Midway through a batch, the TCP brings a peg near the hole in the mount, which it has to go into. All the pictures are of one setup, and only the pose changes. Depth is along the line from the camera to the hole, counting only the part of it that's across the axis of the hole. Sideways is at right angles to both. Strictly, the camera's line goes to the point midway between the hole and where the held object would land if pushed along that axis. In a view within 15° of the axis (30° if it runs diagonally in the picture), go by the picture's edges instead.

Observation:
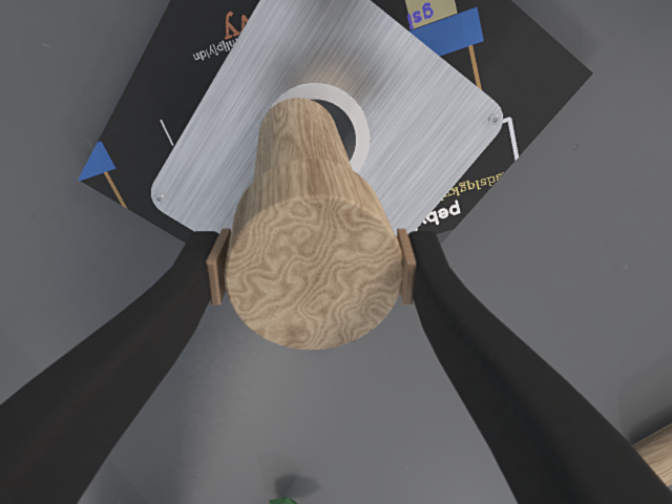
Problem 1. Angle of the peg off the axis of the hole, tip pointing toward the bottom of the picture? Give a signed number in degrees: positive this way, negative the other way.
-1
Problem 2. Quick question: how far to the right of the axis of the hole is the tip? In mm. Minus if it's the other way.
-6.8
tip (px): [298, 137]
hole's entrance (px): [315, 140]
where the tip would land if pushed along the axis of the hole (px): [298, 136]
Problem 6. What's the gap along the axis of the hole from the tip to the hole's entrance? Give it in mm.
Can't tell exactly from nearly end-on: about 0 to 12 mm. A look from the side would settle it.

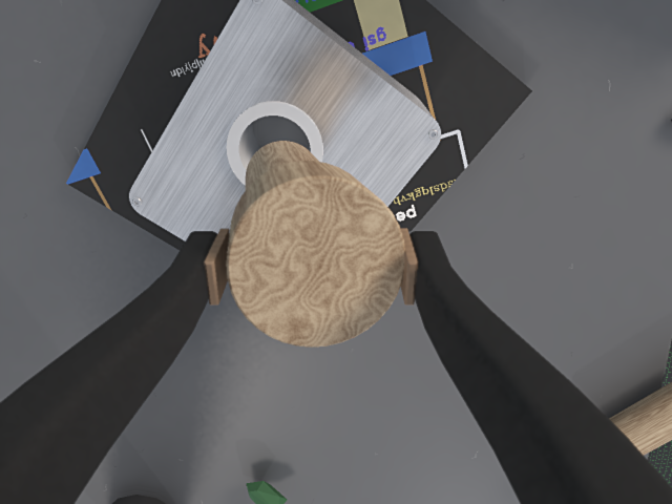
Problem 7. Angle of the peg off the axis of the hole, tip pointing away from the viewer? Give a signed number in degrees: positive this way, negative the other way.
12
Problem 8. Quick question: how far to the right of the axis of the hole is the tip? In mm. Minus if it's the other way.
7.3
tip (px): [283, 179]
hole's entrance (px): [274, 151]
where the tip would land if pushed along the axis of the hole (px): [289, 159]
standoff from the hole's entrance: 28.1 mm

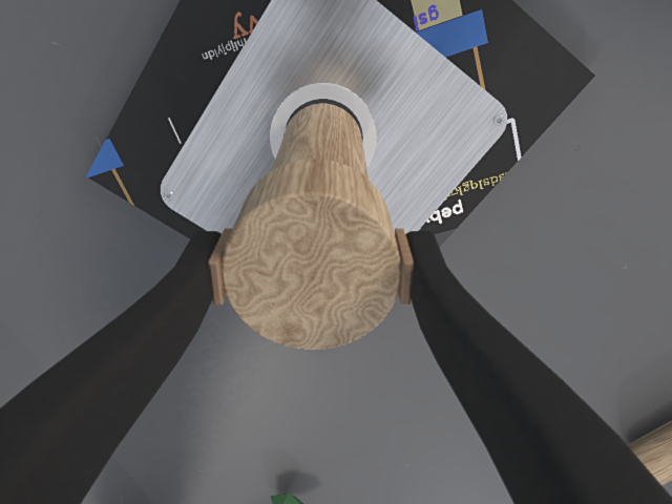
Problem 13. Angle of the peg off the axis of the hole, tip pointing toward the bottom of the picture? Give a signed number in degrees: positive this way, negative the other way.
0
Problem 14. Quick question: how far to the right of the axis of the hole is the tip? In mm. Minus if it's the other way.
0.0
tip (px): [323, 143]
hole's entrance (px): [323, 139]
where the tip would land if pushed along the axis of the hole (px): [323, 139]
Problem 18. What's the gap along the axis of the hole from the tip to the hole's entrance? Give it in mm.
Can't tell exactly from nearly end-on: about 0 to 15 mm. A look from the side would settle it.

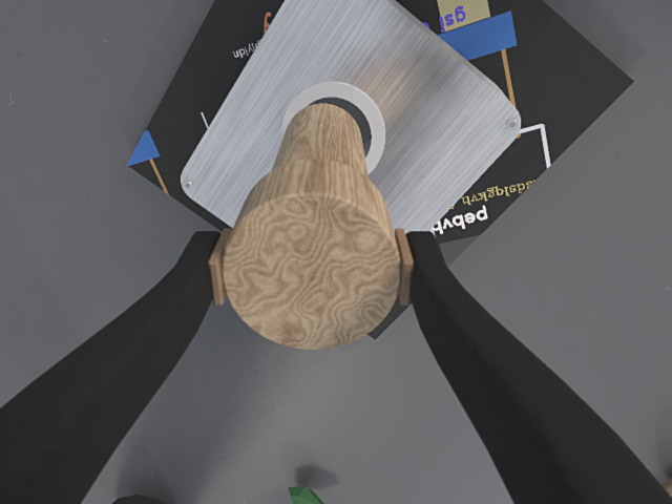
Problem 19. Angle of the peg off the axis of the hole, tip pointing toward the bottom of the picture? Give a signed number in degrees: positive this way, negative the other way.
0
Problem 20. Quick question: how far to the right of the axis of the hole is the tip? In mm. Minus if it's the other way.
-2.3
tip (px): [323, 143]
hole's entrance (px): [332, 137]
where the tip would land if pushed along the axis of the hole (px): [327, 137]
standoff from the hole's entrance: 10.1 mm

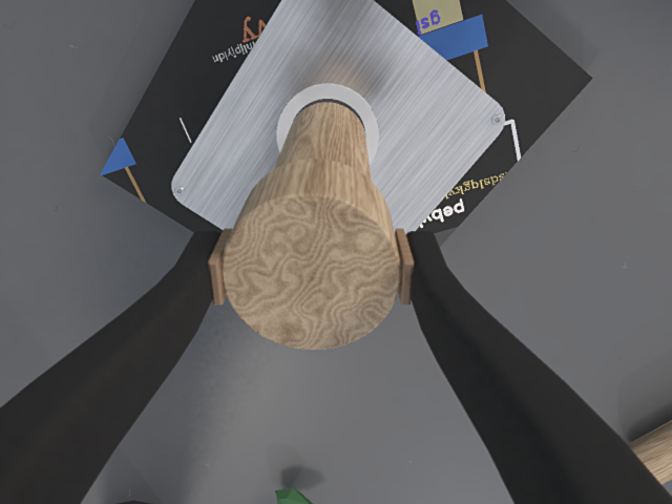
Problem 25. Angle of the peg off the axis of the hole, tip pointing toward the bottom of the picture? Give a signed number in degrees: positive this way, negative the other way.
-1
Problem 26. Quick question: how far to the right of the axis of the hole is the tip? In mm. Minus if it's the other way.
0.2
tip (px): [326, 141]
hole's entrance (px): [327, 137]
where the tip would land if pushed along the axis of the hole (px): [328, 133]
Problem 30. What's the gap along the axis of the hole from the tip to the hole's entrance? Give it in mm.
Can't tell exactly from nearly end-on: about 1 to 25 mm. A look from the side would settle it.

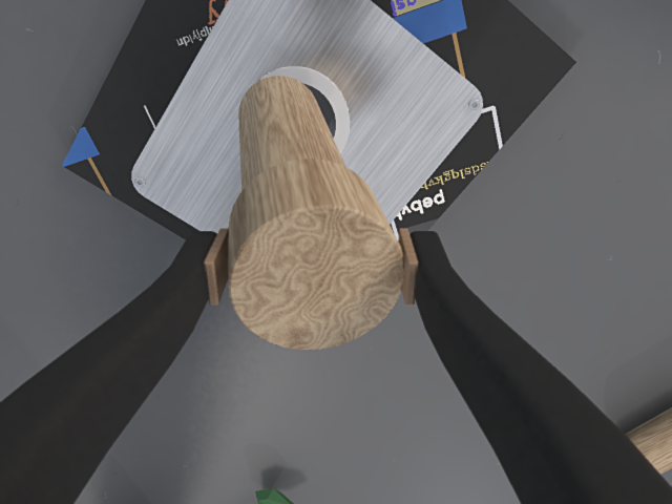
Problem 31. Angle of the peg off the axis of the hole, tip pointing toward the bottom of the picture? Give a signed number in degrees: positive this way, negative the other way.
-7
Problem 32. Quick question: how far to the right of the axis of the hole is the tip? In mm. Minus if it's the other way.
-5.8
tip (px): [279, 116]
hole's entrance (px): [295, 124]
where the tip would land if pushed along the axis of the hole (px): [280, 113]
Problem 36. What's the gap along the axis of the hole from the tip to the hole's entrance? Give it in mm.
Can't tell exactly from nearly end-on: about 0 to 16 mm. A look from the side would settle it.

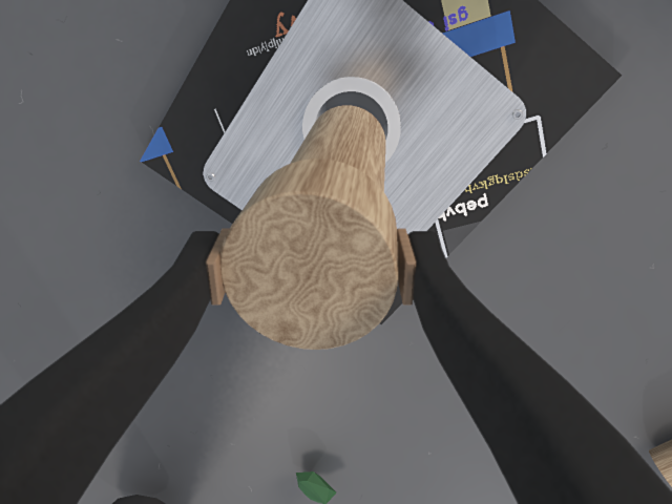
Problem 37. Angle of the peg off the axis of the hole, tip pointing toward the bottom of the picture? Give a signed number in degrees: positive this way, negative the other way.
0
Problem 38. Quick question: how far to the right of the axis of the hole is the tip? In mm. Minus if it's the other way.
0.1
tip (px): [347, 145]
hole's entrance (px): [351, 129]
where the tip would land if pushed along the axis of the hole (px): [351, 129]
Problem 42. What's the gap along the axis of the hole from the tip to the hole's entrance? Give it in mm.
Can't tell exactly from nearly end-on: about 12 to 37 mm. A look from the side would settle it.

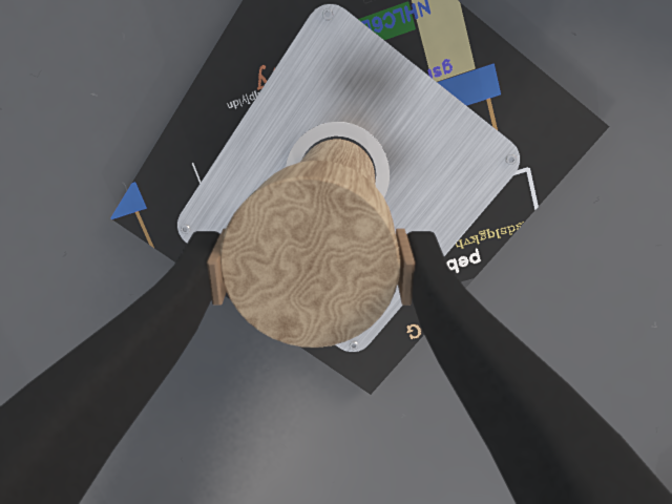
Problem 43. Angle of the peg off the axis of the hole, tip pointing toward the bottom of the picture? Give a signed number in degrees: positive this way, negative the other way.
0
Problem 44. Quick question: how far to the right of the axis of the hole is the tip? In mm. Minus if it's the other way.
0.1
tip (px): [336, 177]
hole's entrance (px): [337, 175]
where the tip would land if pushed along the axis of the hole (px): [337, 175]
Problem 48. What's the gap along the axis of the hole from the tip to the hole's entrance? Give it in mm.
Can't tell exactly from nearly end-on: about 0 to 14 mm. A look from the side would settle it.
